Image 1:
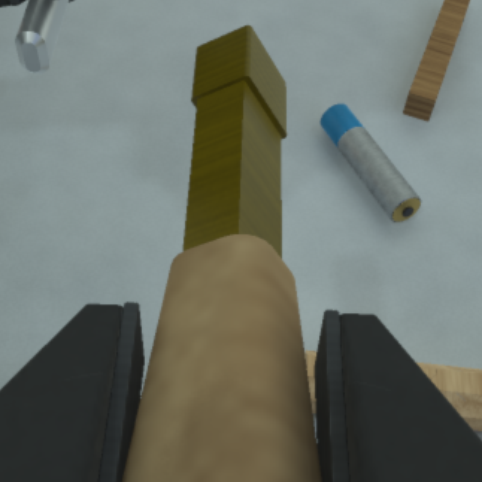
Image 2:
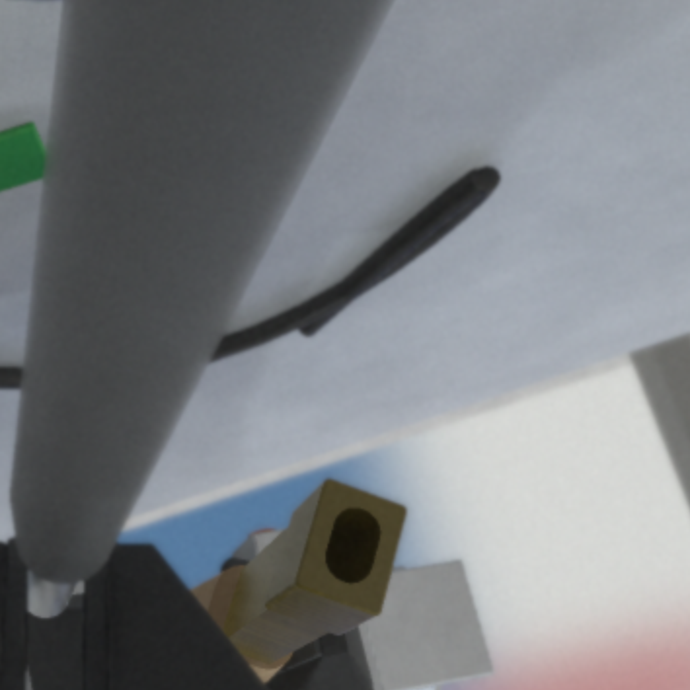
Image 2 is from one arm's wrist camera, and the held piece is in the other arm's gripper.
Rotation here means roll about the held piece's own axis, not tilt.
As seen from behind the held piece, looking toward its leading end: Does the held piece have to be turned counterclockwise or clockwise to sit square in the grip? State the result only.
Clockwise

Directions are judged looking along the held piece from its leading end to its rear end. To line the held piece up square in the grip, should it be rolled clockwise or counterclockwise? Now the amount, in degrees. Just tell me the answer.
30 degrees counterclockwise

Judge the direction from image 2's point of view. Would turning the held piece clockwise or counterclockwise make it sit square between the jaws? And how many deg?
30 degrees counterclockwise

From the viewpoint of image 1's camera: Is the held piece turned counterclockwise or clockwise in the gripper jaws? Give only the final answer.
Counterclockwise
